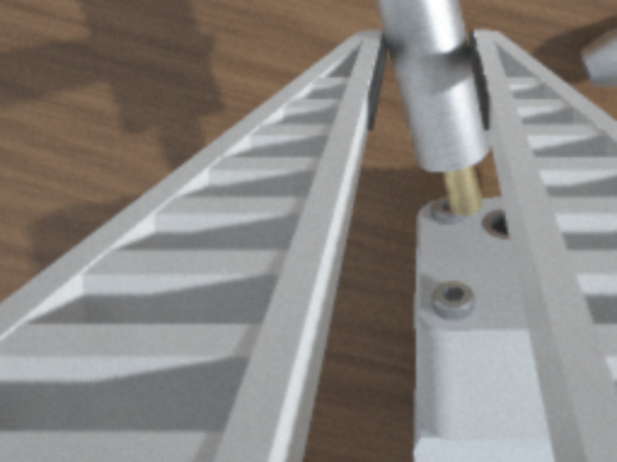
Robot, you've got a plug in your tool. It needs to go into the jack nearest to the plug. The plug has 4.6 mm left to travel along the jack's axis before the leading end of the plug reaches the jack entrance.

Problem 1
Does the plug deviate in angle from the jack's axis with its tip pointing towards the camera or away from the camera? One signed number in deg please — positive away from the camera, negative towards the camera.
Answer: 2
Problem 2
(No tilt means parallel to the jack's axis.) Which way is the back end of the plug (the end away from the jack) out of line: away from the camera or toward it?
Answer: Toward it
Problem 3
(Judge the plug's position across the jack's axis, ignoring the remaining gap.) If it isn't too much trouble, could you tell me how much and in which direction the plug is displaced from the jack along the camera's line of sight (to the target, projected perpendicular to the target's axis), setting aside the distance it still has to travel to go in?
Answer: 3.2 mm toward the camera
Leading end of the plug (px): (467, 209)
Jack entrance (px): (507, 223)
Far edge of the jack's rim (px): (506, 213)
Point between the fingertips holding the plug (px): (428, 42)
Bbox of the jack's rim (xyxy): [489, 213, 524, 234]
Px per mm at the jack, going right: 5.9
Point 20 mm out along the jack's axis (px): (506, 114)
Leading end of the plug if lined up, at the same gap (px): (507, 199)
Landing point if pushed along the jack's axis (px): (467, 234)
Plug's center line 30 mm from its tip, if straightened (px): (465, 36)
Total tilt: 11 degrees
